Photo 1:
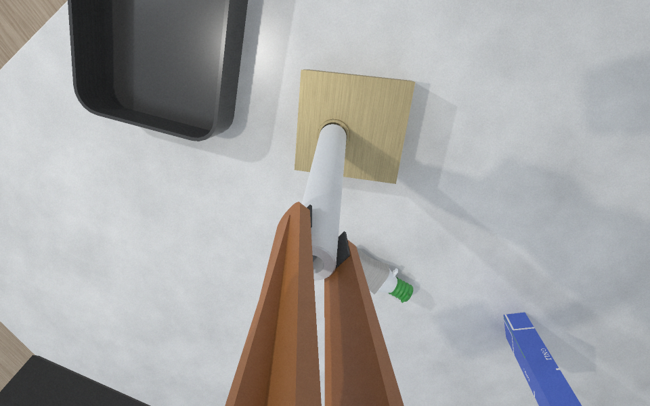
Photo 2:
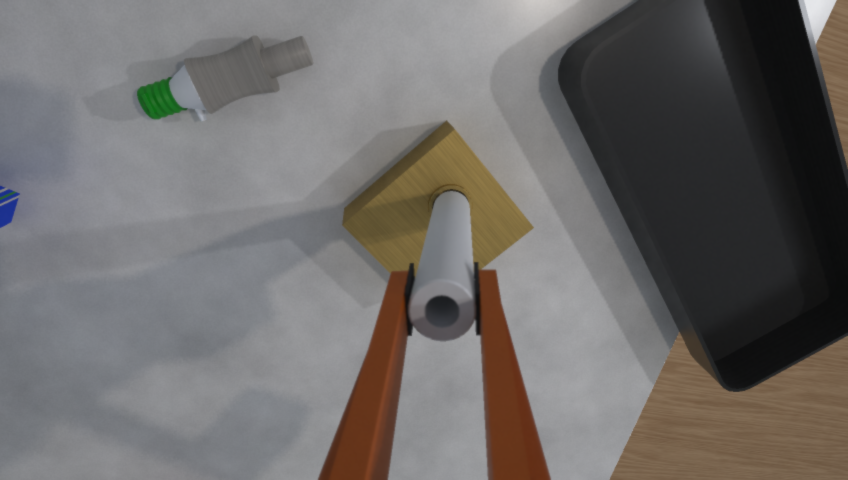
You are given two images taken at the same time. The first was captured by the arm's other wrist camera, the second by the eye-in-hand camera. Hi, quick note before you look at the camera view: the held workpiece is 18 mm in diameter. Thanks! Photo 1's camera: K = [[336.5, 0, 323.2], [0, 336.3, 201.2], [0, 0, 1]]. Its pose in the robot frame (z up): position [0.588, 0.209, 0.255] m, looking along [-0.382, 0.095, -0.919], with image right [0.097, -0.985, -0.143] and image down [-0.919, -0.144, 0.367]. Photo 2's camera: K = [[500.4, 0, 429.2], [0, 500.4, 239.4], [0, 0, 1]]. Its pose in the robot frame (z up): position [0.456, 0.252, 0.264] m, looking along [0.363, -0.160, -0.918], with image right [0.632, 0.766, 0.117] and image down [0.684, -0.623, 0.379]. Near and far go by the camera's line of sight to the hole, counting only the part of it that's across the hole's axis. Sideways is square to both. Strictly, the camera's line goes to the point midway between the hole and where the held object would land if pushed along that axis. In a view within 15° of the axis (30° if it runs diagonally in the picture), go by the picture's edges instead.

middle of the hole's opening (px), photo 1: (333, 136)
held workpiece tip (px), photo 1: (332, 137)
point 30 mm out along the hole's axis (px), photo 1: (327, 146)
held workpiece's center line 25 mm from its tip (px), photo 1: (330, 153)
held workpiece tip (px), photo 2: (451, 209)
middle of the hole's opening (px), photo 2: (450, 207)
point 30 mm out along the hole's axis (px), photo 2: (461, 228)
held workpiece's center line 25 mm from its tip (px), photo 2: (450, 221)
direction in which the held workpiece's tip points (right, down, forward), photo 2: [0.06, -0.28, 0.96]
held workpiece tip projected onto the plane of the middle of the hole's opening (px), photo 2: (450, 207)
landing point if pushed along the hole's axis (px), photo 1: (333, 136)
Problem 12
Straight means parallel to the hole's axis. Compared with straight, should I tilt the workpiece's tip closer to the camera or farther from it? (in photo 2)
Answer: Closer to the camera.
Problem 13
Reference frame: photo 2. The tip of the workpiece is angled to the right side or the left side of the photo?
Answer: It is angled to the right side.
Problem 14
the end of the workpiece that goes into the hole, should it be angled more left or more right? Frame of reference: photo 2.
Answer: left
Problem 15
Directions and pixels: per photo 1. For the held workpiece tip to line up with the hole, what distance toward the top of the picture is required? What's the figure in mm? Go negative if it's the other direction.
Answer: 0.0
